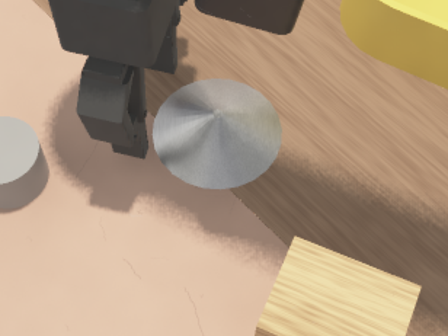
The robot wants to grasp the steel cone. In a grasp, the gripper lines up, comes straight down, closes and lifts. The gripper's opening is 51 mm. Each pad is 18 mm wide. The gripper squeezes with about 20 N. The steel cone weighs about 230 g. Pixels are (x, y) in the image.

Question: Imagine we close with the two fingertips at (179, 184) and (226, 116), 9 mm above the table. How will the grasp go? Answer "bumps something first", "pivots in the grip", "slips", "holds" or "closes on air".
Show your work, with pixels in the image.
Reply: Way in: a finger hits the steel cone at (223, 106).
Answer: bumps something first
